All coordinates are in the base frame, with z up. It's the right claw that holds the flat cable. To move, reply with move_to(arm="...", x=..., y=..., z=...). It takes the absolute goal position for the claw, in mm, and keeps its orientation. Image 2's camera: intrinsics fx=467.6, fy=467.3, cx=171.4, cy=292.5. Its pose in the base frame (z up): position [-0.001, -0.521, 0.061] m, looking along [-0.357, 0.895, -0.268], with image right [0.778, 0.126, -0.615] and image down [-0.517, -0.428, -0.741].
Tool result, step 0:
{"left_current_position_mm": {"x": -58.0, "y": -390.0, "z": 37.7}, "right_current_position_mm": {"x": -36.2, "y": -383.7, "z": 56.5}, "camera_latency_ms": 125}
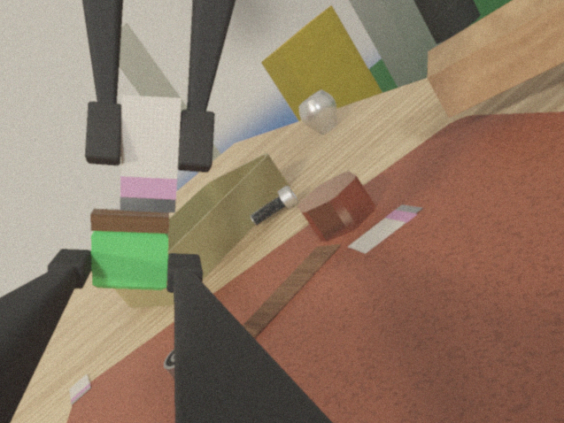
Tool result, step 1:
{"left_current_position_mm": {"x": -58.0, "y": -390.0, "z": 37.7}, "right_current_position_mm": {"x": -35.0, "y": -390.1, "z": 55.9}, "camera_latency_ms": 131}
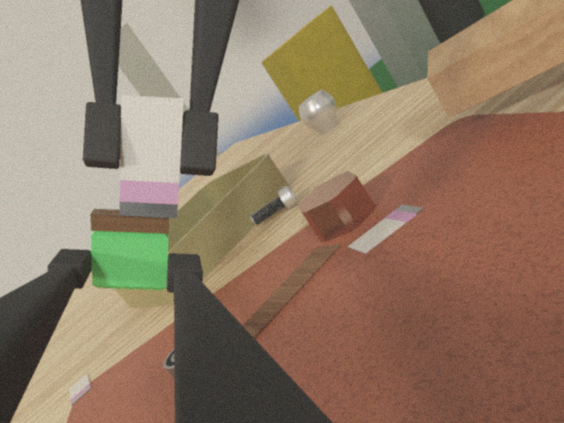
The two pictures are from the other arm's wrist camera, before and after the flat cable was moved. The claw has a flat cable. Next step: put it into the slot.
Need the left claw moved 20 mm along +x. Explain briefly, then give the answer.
Now at {"x": -58.0, "y": -390.0, "z": 37.7}
Move by {"x": 20.0, "y": 0.0, "z": 0.0}
x: -58.0 + 20.0 = -38.0
y: -390.0 + 0.0 = -390.0
z: 37.7 + 0.0 = 37.7
Answer: move_to(arm="left", x=-38.0, y=-390.0, z=37.7)
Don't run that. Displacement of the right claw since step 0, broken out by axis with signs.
{"x": 1.2, "y": -6.4, "z": -0.6}
